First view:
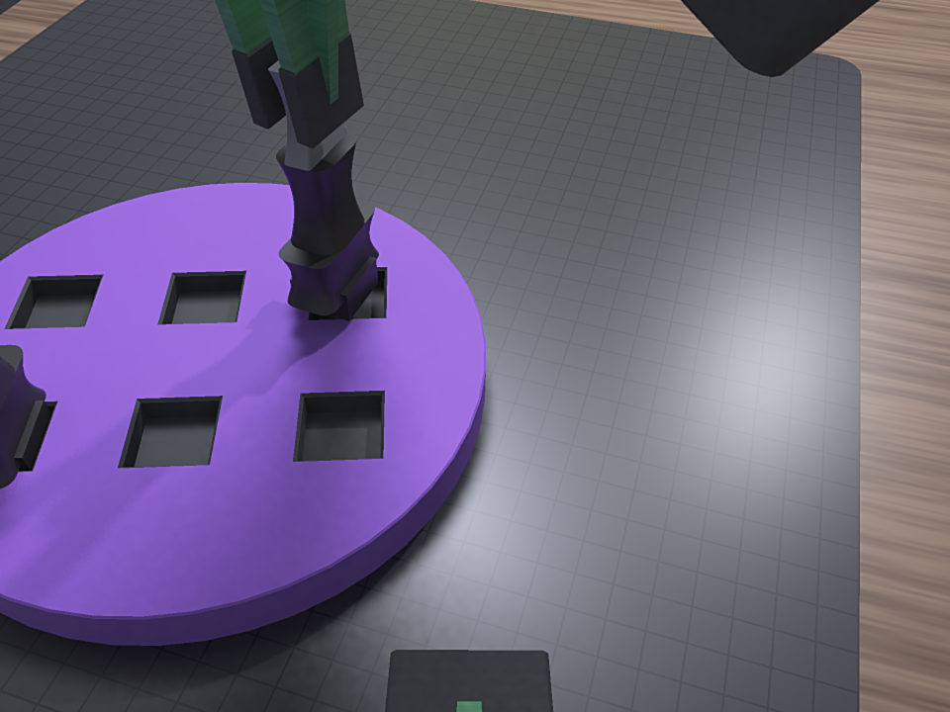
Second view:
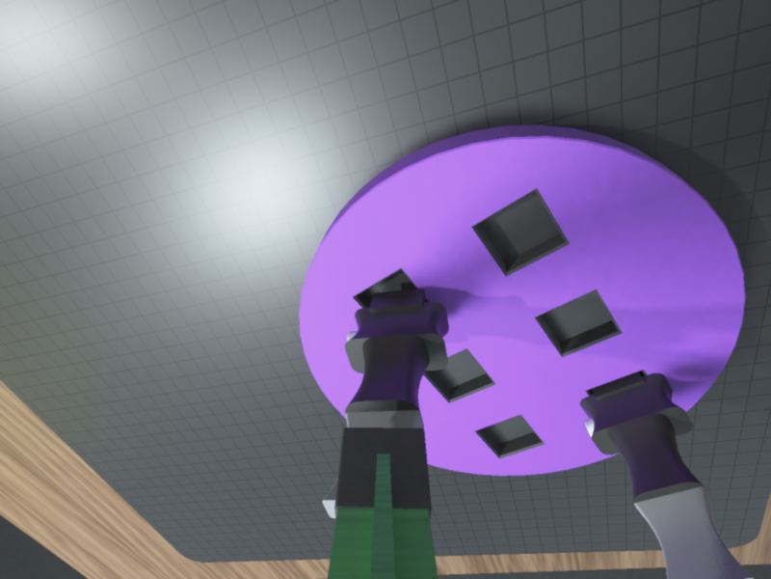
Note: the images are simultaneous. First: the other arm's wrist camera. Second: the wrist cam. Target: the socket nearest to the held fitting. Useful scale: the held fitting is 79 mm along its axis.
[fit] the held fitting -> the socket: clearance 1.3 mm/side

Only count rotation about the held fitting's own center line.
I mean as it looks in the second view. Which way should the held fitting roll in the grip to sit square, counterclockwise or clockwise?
clockwise
